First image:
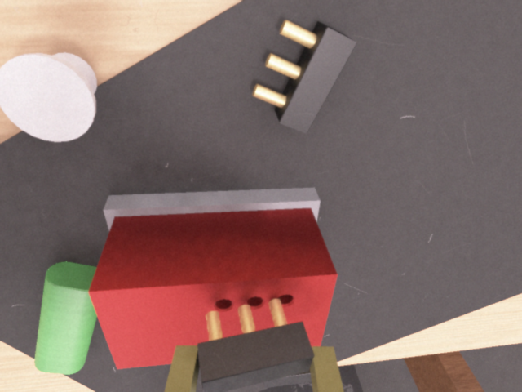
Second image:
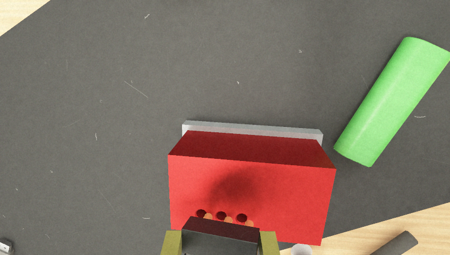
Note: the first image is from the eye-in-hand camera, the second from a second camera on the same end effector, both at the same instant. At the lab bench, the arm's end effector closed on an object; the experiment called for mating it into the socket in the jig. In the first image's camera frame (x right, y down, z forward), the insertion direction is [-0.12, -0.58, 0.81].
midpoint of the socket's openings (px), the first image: (255, 303)
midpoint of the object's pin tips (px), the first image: (243, 308)
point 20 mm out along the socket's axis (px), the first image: (261, 351)
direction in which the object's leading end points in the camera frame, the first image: [-0.24, -0.68, 0.70]
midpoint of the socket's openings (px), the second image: (221, 216)
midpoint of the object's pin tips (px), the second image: (228, 220)
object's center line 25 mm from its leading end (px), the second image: (217, 248)
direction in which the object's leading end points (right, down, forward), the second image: [0.23, -0.16, 0.96]
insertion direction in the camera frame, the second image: [0.11, -0.31, 0.94]
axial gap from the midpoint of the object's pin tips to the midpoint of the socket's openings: 2.0 mm
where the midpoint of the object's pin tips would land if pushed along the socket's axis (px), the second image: (229, 217)
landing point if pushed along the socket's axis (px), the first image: (243, 303)
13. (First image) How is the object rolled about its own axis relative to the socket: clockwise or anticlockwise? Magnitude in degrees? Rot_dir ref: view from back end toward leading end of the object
anticlockwise, 0.7°
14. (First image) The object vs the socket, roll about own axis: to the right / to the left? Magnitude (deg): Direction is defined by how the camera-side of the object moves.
left, 0.7°
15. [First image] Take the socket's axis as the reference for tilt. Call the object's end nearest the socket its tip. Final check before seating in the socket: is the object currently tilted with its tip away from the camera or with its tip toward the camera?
It is tilted with its tip 8.9° toward the camera.
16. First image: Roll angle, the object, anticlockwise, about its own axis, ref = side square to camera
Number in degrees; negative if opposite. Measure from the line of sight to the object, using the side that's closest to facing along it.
-7.2
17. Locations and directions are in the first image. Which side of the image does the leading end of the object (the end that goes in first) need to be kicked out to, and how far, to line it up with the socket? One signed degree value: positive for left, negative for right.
-6.2°
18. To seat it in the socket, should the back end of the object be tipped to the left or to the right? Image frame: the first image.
left
